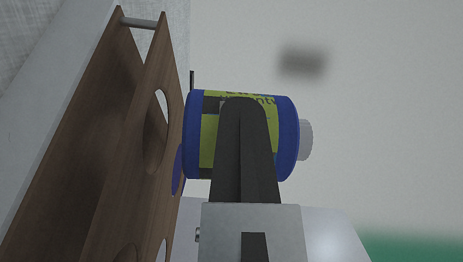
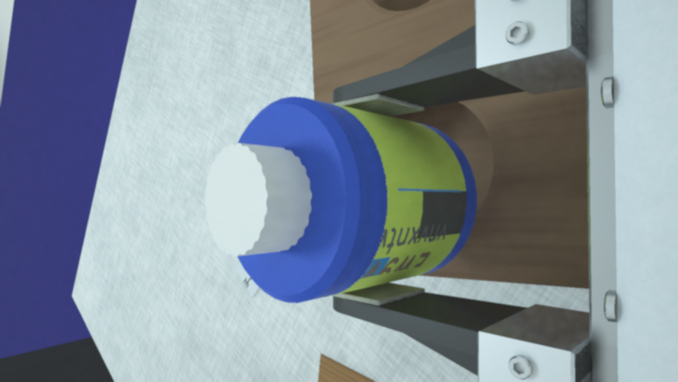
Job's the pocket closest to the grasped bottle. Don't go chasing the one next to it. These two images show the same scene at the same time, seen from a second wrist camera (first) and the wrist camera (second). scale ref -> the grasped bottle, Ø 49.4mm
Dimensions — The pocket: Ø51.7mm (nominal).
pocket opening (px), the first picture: x=159, y=132
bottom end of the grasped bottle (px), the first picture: x=187, y=133
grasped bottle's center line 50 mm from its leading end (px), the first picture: x=274, y=138
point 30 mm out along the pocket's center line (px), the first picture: x=208, y=136
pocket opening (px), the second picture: x=423, y=165
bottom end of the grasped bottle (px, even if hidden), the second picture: x=409, y=199
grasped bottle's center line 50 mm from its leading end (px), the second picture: x=293, y=199
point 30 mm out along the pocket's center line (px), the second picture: x=376, y=162
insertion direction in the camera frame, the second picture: [0.65, 0.00, 0.76]
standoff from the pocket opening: 19.0 mm
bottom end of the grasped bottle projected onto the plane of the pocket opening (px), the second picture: x=436, y=198
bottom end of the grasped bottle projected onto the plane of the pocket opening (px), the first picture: x=153, y=130
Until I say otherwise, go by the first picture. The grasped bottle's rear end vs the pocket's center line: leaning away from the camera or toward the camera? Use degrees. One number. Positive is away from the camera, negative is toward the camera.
2.3
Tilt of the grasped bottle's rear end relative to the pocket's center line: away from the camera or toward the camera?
away
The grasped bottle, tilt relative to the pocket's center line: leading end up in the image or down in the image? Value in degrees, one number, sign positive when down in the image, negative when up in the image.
2.6
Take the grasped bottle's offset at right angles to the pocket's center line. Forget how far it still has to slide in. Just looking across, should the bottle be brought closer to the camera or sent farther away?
farther away
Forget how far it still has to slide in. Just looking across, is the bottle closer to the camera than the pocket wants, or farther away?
closer
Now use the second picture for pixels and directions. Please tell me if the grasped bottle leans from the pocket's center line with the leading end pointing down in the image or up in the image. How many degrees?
down, 0.7 degrees
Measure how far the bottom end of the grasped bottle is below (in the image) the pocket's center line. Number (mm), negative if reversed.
11.8
